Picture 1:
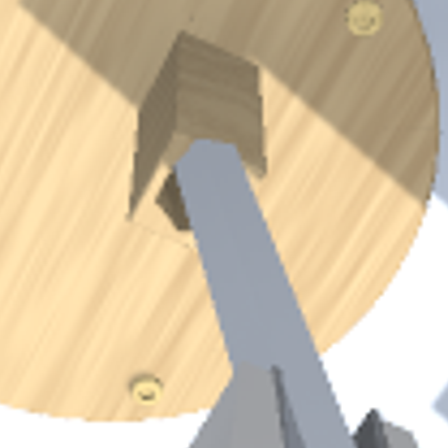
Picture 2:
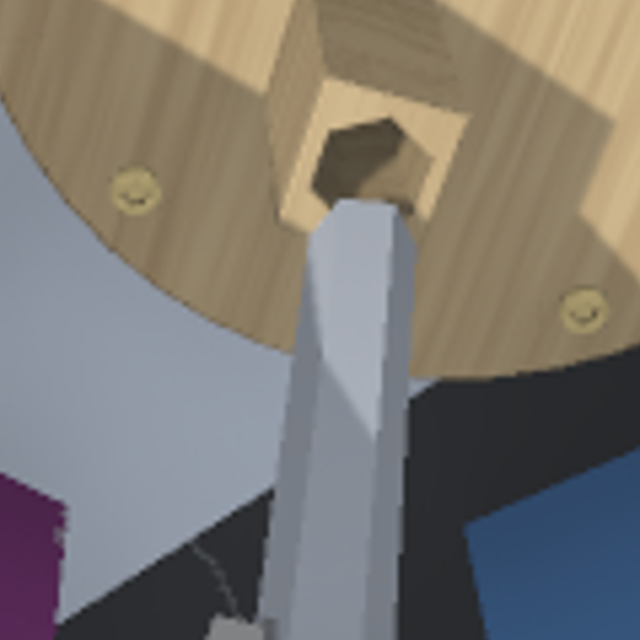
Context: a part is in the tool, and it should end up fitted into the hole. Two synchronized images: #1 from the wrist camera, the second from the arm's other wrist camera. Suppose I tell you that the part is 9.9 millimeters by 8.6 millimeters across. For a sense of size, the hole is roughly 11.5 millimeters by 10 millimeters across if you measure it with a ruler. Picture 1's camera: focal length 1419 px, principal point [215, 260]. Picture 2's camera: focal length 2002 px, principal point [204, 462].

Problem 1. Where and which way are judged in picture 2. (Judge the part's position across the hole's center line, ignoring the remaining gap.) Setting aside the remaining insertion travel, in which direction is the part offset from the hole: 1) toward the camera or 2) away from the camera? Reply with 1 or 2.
2

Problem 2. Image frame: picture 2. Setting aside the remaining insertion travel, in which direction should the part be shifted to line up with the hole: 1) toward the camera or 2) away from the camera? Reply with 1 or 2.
1

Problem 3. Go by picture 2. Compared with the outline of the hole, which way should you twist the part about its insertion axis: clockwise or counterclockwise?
Twist it counterclockwise.

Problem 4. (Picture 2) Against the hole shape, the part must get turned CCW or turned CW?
CCW

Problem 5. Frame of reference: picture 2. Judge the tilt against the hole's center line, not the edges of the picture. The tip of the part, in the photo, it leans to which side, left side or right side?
right

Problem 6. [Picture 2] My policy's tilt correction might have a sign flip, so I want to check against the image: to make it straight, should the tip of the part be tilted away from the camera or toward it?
The tip should be tilted away from the camera.
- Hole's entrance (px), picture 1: [196, 198]
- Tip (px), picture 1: [209, 171]
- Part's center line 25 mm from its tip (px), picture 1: [236, 251]
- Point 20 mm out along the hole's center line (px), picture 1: [194, 275]
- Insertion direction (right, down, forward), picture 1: [0.00, -0.51, 0.86]
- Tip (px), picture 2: [362, 241]
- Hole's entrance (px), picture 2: [371, 175]
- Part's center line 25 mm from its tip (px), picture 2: [347, 397]
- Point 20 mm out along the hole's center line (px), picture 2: [389, 268]
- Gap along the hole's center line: 2.4 mm
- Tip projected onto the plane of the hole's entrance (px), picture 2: [361, 231]
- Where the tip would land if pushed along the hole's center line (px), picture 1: [209, 163]

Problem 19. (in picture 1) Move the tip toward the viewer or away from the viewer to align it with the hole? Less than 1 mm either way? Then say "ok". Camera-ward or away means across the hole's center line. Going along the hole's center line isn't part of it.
Away

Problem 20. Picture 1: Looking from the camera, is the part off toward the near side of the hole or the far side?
Near side
